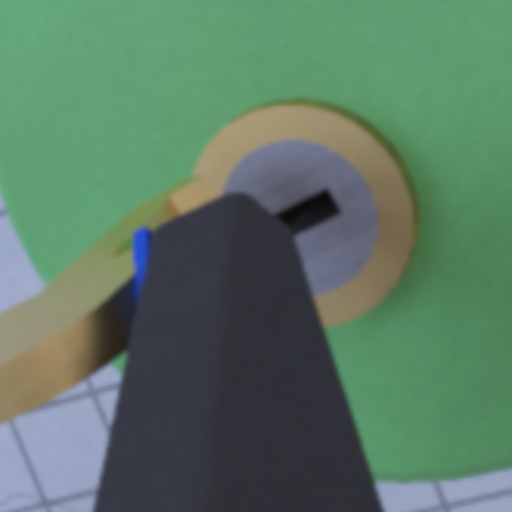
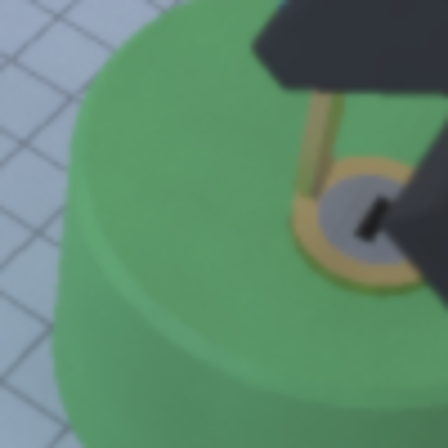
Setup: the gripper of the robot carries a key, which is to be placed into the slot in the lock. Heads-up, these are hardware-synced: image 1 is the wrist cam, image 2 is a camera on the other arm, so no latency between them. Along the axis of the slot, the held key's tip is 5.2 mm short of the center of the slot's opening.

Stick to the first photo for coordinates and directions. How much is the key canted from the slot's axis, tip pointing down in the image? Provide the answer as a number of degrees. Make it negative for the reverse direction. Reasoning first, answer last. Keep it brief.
Tip at (185, 193)
30 mm back along its center line: (49, 320)
If it were straight, that would be at (34, 328)
The difference has a component of 9.8 px up in the image
At about 14.78 px/mm, that's 9.8 / 14.78 = 0.7 mm
Its tail end leans asin(0.7 / 30) = 1° that way, so its tip points down in the image
Answer: 1
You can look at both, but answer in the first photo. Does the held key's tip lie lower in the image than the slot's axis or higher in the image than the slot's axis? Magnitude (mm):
2.6 mm higher
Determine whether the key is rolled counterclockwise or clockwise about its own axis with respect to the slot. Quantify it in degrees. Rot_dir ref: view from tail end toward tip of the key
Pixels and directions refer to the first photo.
2° clockwise
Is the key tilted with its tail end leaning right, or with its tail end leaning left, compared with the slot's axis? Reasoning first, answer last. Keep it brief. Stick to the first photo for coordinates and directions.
Tip at (185, 193)
30 mm back along its center line: (49, 320)
If it were straight, that would be at (34, 328)
The difference has a component of 14.2 px right
At about 14.87 px/mm, that's 14.2 / 14.87 = 1.0 mm
Its tail end leans asin(1.0 / 30) = 2° that way, so its tip points left
Answer: right
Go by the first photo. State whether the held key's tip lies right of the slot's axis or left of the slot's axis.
left
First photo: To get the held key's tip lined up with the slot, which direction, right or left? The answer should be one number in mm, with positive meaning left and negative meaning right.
-7.4
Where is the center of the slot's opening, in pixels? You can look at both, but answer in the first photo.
(297, 218)
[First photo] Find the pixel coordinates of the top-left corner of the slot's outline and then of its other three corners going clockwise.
(253, 223), (327, 186), (342, 213), (268, 249)
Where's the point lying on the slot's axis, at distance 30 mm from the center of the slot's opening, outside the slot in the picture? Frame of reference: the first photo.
(171, 354)
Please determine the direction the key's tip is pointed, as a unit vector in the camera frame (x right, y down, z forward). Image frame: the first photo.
[0.35, -0.31, 0.88]
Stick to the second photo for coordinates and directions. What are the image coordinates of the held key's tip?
(310, 193)
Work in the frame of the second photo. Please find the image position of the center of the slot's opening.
(375, 219)
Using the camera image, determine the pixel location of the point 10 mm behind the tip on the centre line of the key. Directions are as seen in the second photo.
(324, 128)
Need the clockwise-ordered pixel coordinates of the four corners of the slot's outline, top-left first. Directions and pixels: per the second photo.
(378, 194), (397, 202), (372, 244), (352, 236)
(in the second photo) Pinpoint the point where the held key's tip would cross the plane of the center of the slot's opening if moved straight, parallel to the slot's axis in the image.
(304, 225)
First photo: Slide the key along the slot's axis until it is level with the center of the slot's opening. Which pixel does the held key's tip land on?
(207, 174)
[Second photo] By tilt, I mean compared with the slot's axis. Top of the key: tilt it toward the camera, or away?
Toward
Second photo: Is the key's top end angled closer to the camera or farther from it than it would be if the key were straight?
It's angled farther from the camera.
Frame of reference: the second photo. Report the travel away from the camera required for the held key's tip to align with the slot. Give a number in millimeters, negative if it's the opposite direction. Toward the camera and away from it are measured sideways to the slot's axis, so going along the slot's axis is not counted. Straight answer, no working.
2.9
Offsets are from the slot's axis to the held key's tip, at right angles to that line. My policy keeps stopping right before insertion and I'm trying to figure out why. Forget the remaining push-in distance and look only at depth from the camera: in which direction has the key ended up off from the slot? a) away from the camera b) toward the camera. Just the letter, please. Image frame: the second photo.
b
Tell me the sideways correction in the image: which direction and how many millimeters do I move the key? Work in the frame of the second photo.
Right, 7.3 mm
